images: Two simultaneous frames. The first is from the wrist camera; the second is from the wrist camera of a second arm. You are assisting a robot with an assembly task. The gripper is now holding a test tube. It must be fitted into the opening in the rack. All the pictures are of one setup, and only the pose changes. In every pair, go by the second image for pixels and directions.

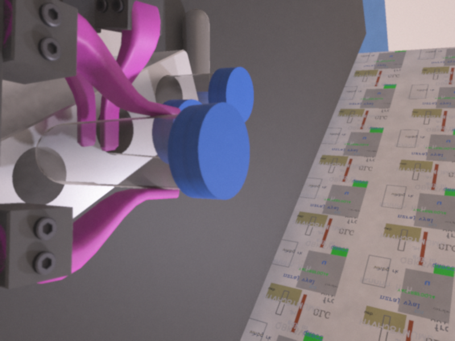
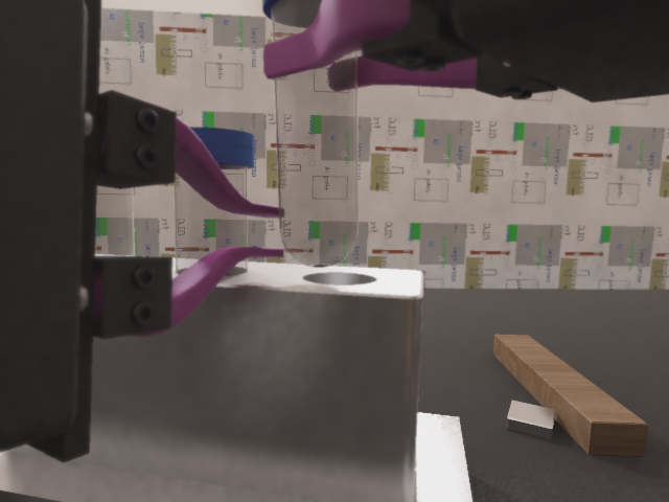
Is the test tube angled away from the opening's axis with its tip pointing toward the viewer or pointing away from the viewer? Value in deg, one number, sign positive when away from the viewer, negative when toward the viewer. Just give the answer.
3
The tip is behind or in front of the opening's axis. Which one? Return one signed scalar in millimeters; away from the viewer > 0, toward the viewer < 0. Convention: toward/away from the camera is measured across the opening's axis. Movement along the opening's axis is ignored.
-7.3
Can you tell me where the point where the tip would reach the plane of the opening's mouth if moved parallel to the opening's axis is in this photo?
[319, 281]
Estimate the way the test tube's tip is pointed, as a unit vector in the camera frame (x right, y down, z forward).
[0.02, 0.98, 0.17]

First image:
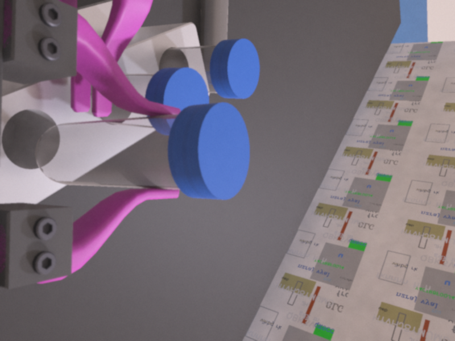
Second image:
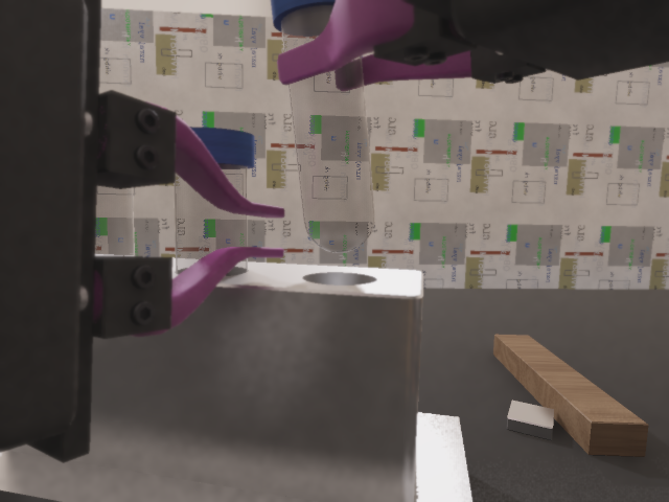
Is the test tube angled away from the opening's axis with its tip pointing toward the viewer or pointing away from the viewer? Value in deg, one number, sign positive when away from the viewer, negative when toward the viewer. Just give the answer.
3
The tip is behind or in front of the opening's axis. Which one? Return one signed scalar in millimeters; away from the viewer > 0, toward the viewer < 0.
6.6
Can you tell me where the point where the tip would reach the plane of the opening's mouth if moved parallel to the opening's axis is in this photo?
[342, 275]
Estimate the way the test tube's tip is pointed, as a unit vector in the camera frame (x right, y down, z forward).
[0.10, 0.98, 0.17]

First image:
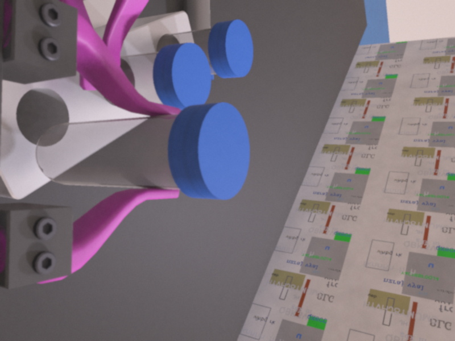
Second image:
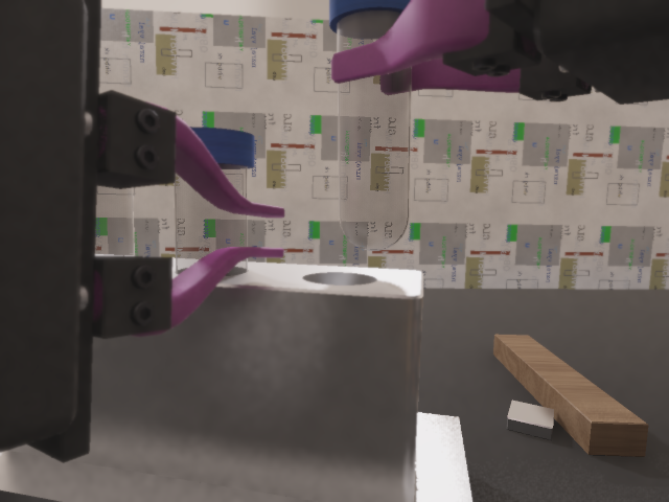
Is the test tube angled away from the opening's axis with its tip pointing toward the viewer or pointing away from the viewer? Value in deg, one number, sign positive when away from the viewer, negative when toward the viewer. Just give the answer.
3
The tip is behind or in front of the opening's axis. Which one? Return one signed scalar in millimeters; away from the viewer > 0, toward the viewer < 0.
11.6
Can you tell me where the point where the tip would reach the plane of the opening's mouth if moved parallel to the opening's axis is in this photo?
[373, 273]
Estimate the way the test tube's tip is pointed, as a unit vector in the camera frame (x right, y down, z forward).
[0.01, 0.99, 0.16]

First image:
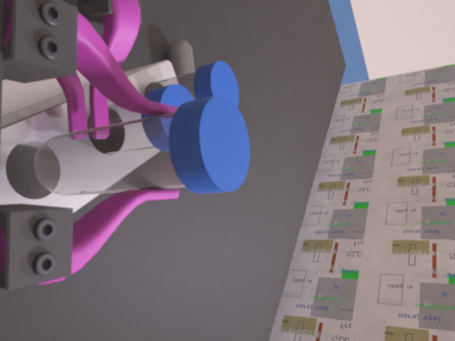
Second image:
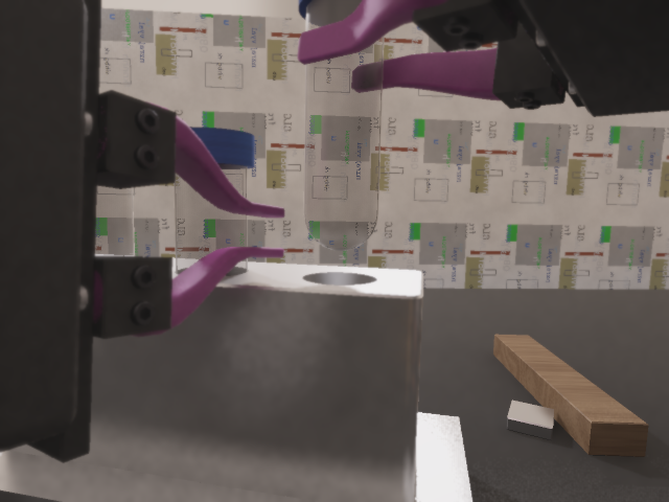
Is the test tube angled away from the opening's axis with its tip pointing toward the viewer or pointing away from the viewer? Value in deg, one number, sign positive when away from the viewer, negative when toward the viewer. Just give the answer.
0
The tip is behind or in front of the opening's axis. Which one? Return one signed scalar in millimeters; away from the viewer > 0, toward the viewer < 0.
-0.1
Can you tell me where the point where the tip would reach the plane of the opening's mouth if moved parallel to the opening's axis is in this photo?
[339, 278]
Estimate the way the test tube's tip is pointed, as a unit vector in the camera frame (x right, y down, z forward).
[-0.02, 0.99, 0.11]

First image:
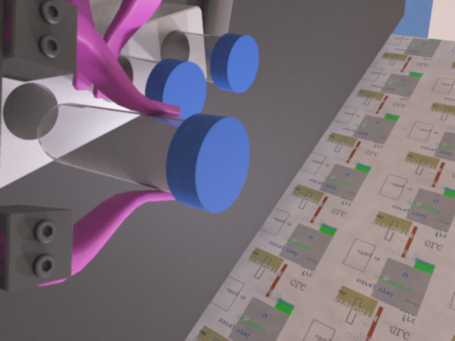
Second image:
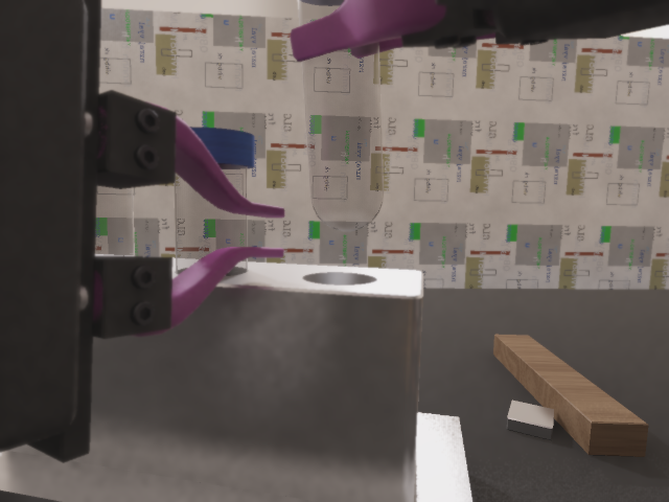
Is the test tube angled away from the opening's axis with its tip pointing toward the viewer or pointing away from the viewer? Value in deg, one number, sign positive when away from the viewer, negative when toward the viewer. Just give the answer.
4
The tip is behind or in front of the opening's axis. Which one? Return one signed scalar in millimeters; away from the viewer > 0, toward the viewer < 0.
3.7
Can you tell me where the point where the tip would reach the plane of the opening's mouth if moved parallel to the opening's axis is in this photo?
[347, 276]
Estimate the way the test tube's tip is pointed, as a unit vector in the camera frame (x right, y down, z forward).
[0.05, 0.98, 0.19]

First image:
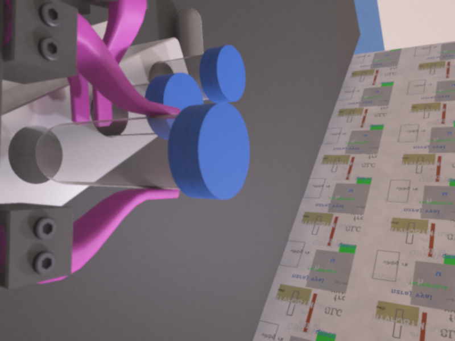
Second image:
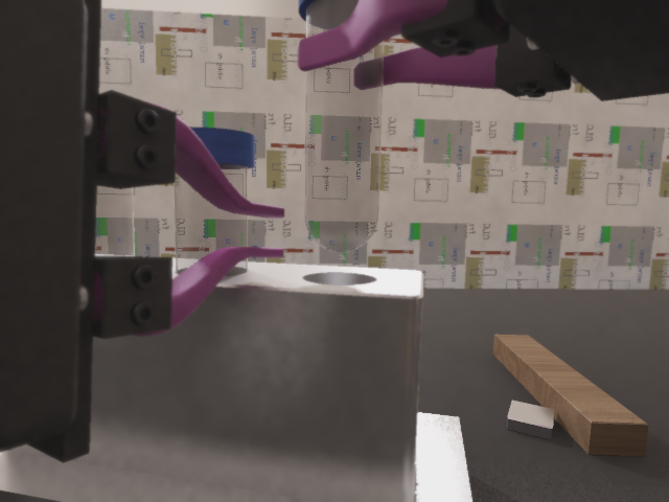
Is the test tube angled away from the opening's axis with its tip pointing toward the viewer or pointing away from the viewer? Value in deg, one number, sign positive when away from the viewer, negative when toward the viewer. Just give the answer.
0
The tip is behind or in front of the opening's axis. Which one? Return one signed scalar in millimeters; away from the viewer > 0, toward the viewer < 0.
0.0
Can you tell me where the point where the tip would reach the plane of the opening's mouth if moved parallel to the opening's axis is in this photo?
[339, 278]
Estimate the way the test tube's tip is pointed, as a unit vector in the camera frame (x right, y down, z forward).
[-0.02, 0.99, 0.11]
